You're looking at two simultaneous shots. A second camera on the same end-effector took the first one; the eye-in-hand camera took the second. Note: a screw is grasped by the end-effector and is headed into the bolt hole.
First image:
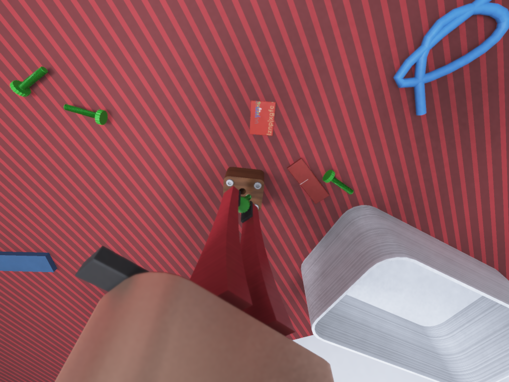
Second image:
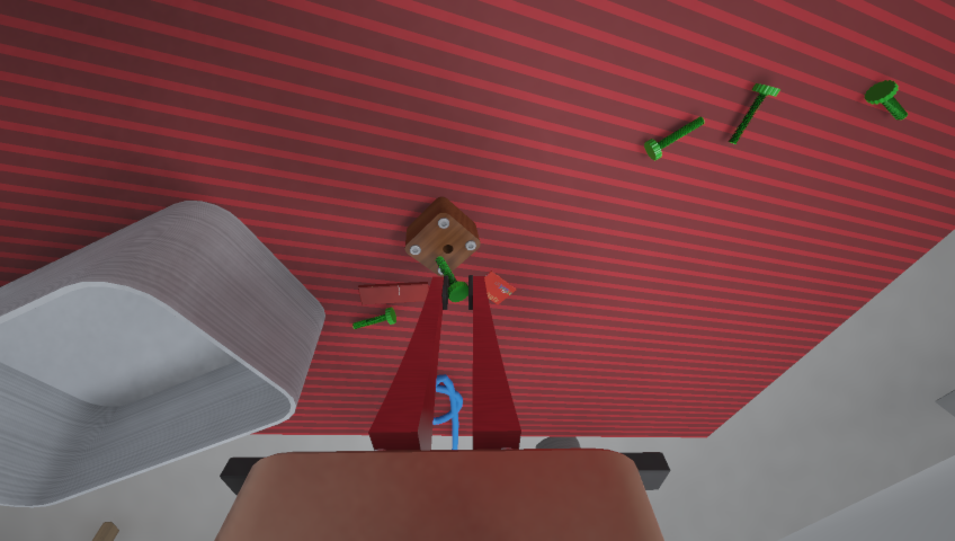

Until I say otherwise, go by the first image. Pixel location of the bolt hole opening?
[242, 191]
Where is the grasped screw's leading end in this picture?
[248, 197]
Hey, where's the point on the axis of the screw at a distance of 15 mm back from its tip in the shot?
[245, 200]
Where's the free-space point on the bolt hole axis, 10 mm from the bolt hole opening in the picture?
[241, 197]
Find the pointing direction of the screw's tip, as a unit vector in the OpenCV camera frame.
[0.16, -0.17, 0.97]
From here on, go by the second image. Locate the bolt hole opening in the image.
[448, 249]
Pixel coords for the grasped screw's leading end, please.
[439, 259]
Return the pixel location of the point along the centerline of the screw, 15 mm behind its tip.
[449, 275]
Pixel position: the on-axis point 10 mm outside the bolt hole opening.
[449, 258]
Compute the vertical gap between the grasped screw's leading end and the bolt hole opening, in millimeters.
5.6 mm
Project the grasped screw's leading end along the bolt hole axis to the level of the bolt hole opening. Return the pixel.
[439, 253]
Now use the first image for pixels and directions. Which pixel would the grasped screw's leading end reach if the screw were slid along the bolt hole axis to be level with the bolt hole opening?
[249, 193]
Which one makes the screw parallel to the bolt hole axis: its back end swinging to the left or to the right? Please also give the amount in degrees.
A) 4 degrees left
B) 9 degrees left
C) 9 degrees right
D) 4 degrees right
C
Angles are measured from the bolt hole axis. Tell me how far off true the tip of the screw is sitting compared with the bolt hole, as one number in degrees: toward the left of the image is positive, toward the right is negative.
-9°
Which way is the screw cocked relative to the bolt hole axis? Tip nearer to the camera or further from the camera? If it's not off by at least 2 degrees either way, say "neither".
Further
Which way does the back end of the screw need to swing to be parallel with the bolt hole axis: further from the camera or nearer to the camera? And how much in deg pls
Further, 17 degrees
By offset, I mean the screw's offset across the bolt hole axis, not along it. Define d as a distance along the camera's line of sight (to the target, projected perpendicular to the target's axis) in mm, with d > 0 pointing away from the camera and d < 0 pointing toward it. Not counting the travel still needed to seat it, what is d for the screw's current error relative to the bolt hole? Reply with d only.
1.4
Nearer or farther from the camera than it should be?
farther
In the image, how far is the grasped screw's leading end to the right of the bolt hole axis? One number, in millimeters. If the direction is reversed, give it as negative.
6.1
